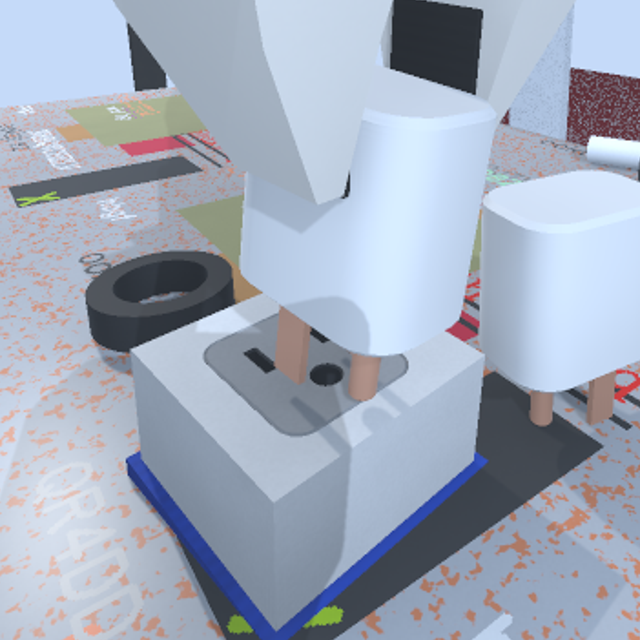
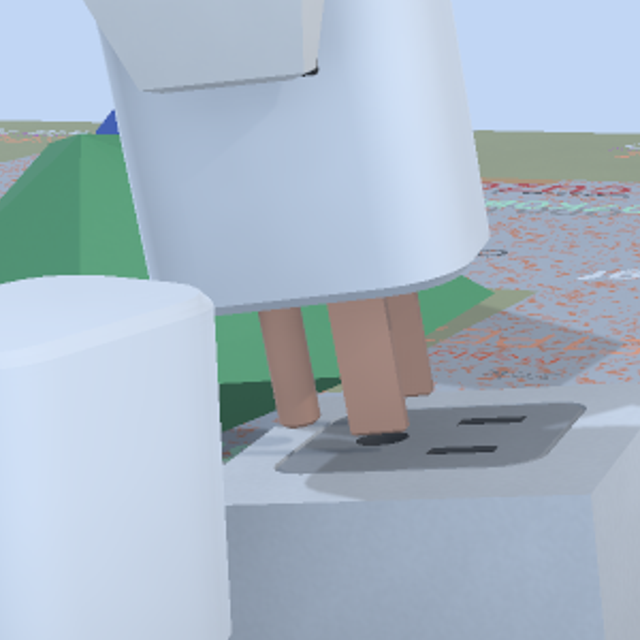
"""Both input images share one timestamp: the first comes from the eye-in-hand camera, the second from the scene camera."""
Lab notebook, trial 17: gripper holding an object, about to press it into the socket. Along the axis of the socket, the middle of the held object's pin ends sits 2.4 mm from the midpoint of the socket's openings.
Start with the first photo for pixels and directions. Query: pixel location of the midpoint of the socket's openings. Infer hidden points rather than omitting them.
x=306, y=358
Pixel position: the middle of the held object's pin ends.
x=337, y=375
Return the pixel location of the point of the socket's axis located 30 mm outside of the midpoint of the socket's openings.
x=306, y=209
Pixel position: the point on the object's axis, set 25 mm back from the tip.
x=353, y=244
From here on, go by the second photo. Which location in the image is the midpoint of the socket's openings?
x=432, y=436
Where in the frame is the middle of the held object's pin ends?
x=350, y=418
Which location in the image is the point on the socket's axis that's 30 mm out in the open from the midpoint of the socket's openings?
x=402, y=169
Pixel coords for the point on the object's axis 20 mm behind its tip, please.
x=318, y=247
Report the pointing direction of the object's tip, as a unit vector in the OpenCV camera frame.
[0.18, 0.94, 0.28]
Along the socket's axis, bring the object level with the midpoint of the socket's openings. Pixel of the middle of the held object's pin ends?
x=352, y=438
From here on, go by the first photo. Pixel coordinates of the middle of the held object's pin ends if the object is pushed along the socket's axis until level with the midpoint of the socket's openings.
x=337, y=386
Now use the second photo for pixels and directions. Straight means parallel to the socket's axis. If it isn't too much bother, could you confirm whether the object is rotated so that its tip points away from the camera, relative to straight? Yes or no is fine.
Yes
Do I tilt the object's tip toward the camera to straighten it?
Yes.
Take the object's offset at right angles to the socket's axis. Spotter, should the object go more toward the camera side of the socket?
Yes
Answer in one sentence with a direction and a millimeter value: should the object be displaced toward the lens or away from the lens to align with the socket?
It should be displaced 3.7 mm toward the lens.
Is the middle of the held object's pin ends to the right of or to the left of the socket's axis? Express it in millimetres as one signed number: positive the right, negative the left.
-8.9
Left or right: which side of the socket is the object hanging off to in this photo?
left
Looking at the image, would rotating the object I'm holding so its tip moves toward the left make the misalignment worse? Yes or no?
No
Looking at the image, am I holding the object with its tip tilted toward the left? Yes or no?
No
